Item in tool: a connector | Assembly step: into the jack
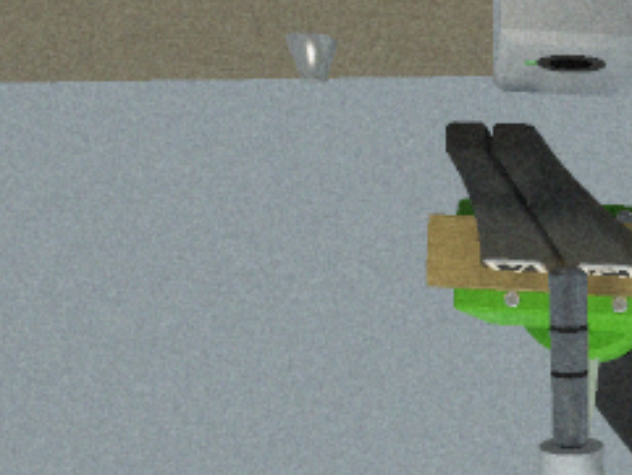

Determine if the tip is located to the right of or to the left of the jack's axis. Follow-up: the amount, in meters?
Right, 0.0001 m
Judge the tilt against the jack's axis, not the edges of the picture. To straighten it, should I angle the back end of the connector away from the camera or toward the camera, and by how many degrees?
Toward the camera, 6 degrees
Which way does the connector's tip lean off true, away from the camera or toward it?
Toward
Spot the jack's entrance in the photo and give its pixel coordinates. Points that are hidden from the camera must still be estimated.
(570, 63)
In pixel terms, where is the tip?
(567, 267)
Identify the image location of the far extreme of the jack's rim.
(570, 69)
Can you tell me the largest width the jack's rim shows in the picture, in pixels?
44 px
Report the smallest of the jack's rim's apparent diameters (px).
11 px
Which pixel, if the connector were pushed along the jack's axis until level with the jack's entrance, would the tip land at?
(571, 63)
